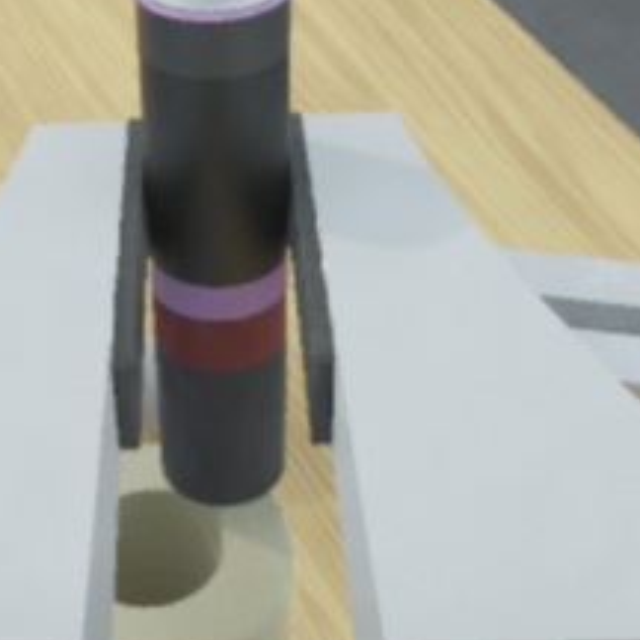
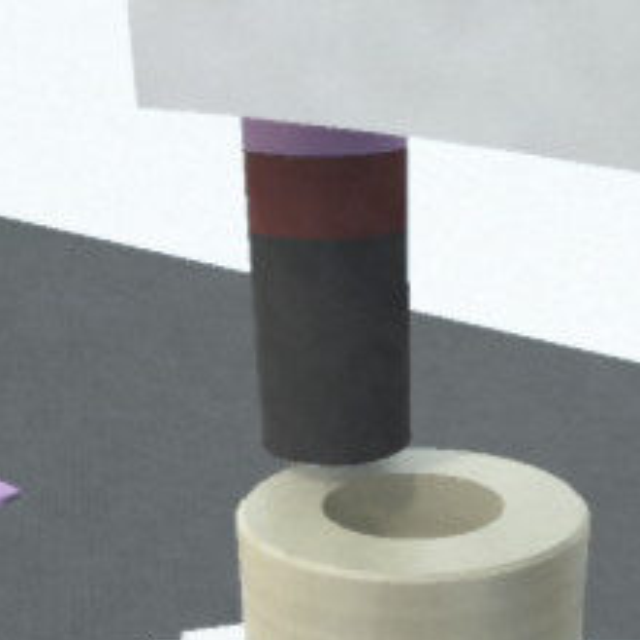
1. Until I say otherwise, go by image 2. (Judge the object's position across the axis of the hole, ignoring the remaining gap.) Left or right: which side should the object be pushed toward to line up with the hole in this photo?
right

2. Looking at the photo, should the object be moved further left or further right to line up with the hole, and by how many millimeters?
Further right, 5 mm

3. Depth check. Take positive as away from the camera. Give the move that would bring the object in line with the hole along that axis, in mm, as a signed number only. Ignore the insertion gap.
-8

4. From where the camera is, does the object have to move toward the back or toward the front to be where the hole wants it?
front
